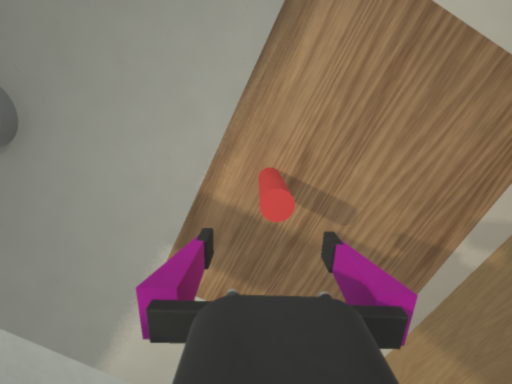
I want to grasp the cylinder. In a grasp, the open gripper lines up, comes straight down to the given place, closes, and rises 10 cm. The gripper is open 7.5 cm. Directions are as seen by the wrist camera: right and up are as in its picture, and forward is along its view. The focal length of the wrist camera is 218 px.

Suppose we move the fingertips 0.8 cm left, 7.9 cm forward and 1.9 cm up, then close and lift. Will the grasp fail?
Yes

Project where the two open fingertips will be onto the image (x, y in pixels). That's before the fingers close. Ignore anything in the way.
(220, 206) and (292, 208)

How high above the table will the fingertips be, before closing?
7.2 cm

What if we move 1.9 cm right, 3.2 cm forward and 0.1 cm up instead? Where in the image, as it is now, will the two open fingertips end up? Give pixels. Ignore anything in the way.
(244, 231) and (333, 234)

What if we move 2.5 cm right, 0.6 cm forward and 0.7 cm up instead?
(249, 229) and (354, 233)
